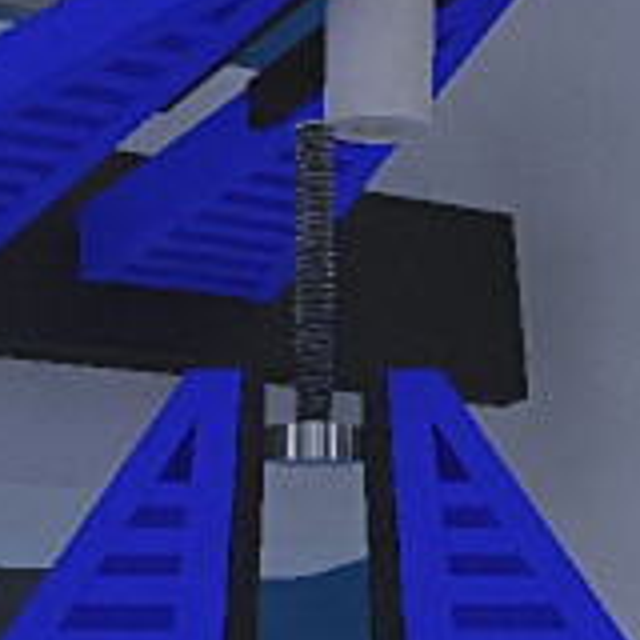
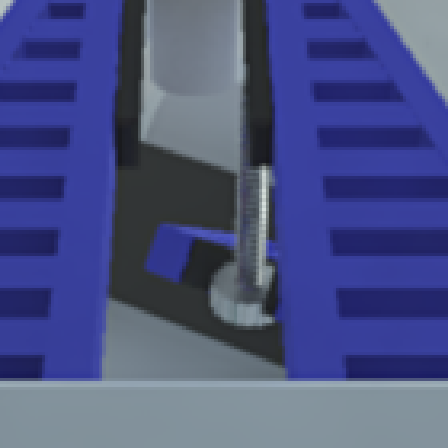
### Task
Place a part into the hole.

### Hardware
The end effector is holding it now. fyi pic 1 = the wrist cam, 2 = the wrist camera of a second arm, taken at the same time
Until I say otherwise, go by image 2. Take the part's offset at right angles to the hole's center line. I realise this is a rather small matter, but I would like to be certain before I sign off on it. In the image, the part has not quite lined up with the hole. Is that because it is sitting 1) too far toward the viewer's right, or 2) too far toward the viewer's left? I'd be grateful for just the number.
1
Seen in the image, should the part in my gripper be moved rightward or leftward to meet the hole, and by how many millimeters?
Leftward, 5.7 mm
